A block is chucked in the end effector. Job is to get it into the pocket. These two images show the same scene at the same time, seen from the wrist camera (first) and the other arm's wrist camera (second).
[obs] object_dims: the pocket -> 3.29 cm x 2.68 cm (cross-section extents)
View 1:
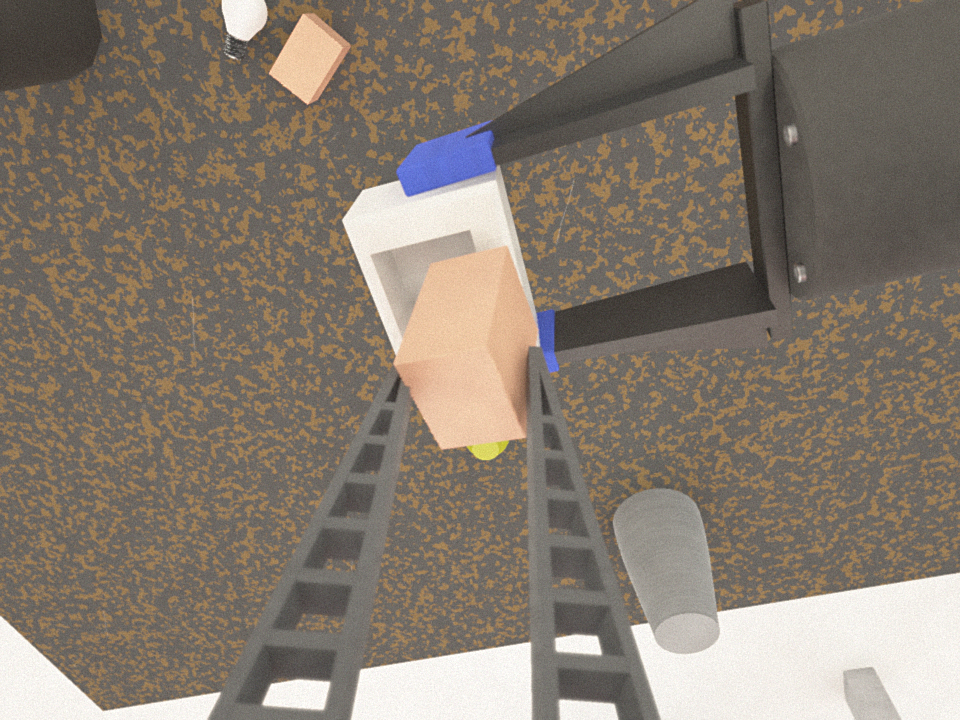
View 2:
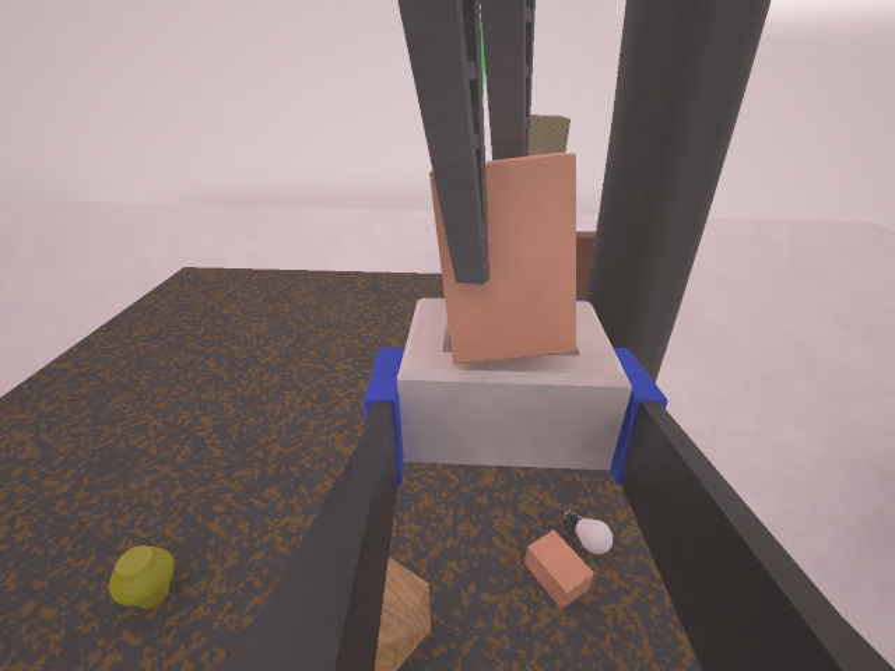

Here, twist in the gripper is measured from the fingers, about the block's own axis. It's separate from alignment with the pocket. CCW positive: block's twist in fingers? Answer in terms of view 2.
+24°

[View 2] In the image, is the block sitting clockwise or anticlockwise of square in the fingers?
anticlockwise

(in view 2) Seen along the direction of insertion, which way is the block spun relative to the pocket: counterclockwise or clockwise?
It's spun counterclockwise.

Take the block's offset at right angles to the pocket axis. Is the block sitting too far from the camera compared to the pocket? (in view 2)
No

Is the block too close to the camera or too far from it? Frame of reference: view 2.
Too close

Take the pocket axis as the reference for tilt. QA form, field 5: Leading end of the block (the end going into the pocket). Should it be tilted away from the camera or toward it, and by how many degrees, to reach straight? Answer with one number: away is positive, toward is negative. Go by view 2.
7°

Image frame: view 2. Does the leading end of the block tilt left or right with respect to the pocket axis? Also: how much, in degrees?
8° right

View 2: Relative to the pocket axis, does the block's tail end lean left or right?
Left
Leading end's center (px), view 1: (486, 297)
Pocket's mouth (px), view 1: (438, 299)
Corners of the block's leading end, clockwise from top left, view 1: (431, 263), (507, 244), (537, 329), (467, 343)
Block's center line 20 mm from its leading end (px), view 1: (475, 345)
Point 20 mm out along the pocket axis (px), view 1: (430, 335)
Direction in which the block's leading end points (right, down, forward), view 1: [0.13, -0.64, 0.75]
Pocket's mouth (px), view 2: (507, 326)
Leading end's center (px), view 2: (508, 339)
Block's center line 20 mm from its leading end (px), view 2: (502, 256)
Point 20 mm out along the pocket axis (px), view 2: (513, 254)
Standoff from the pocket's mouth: 4 mm
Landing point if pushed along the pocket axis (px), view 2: (507, 352)
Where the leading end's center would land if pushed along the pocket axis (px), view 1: (486, 290)
